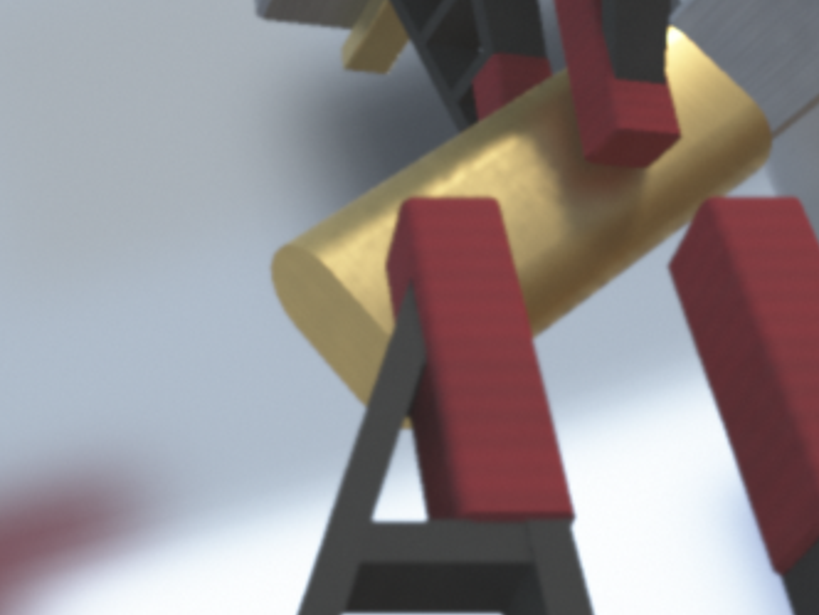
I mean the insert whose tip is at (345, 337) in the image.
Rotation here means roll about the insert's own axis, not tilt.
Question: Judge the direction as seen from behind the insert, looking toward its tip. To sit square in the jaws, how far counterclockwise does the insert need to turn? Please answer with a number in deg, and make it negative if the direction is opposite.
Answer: 4

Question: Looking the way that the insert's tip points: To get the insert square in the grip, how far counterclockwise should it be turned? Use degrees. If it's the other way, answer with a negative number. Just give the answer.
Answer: 4

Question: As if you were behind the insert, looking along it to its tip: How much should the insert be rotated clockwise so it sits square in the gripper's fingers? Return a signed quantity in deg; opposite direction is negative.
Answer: -4
